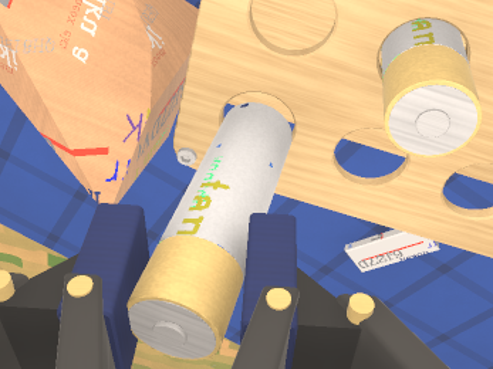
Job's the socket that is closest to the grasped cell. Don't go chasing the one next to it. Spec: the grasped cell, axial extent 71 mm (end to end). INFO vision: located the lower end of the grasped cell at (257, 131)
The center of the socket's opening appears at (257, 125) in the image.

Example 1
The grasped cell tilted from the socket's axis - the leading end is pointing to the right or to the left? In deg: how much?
Right, 6°

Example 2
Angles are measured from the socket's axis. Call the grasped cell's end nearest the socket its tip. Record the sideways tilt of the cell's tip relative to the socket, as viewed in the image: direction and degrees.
Right, 6°

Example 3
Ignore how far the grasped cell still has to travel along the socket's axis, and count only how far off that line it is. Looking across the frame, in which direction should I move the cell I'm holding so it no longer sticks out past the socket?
To the left.

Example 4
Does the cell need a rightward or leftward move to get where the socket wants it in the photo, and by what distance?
Leftward, 1 mm
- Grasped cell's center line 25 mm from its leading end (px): (233, 186)
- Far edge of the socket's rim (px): (250, 152)
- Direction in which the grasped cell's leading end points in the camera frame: [0.25, -0.62, 0.75]
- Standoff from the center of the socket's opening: 3 mm
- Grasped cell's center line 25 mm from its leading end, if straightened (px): (243, 187)
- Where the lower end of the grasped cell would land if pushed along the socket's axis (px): (259, 125)
